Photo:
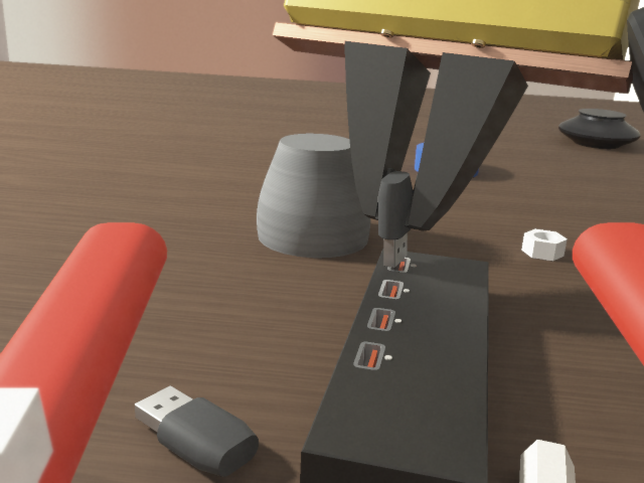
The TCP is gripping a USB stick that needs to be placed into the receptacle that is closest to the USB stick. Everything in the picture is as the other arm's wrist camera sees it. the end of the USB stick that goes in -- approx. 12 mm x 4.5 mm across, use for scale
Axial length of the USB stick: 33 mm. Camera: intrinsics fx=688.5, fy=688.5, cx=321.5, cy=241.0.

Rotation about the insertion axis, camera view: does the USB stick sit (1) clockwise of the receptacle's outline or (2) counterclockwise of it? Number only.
1

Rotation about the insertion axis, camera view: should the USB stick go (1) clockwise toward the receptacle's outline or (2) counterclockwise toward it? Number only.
2

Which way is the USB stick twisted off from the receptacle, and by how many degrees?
Clockwise, 16°

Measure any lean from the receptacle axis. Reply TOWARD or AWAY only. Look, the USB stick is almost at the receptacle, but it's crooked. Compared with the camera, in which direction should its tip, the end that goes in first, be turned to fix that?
TOWARD

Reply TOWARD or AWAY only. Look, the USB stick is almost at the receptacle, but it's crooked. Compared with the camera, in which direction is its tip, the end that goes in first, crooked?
AWAY

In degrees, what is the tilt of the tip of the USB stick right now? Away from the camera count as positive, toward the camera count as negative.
+4°

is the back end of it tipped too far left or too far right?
left

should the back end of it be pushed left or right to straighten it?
right

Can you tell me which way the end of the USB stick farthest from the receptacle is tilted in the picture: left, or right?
Left

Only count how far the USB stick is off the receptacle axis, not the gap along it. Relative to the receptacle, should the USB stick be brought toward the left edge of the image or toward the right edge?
It should be brought toward the right edge.
